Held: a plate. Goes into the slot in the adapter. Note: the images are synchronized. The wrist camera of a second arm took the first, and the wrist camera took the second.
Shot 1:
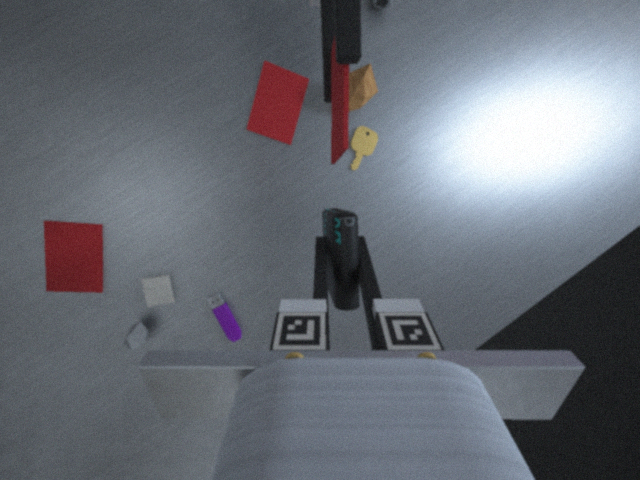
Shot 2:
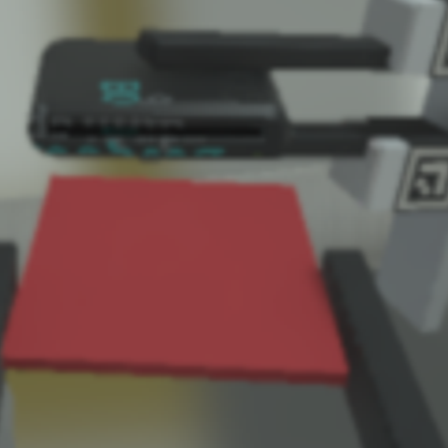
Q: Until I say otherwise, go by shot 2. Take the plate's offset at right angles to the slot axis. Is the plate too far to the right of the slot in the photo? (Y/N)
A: Y
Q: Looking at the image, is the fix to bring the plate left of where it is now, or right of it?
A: The fix is to bring it left.
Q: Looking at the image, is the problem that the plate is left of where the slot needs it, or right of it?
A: It's right of it.
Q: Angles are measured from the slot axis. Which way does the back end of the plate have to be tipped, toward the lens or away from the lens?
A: Away from the lens
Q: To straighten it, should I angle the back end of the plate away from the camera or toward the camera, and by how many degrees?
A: Away from the camera, 3 degrees
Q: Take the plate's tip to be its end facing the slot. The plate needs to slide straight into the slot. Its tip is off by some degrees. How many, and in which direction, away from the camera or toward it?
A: 3 degrees, away from the camera.
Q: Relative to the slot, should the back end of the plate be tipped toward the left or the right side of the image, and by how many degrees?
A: Toward the right side, 2 degrees
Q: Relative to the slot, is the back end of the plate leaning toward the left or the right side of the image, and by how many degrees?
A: Toward the left side, 2 degrees
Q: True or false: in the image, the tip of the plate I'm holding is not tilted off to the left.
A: True
